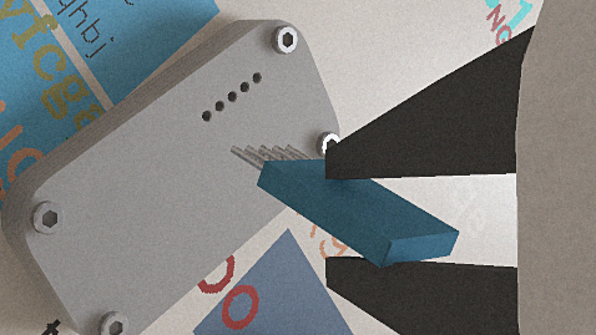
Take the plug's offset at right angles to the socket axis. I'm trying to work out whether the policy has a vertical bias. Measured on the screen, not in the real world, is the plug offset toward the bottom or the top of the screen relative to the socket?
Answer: Bottom
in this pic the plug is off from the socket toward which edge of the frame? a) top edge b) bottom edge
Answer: b
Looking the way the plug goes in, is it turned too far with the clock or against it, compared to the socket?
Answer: With it
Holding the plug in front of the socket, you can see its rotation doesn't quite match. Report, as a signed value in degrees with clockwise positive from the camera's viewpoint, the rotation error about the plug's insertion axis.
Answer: +35 degrees
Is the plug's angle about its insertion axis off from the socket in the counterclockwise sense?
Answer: No.
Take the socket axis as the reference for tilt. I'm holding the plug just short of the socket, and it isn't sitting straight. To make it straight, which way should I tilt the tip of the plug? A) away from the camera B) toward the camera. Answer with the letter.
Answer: A
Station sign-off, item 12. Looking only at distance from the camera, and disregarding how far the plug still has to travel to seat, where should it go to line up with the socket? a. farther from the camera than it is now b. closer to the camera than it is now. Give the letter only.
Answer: a
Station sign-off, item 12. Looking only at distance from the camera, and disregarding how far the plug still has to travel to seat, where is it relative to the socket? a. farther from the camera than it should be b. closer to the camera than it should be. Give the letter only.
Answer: b
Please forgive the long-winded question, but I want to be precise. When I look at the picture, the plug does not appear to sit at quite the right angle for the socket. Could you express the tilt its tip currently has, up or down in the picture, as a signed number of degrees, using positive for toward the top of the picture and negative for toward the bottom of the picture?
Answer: +17°
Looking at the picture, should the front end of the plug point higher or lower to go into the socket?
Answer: lower
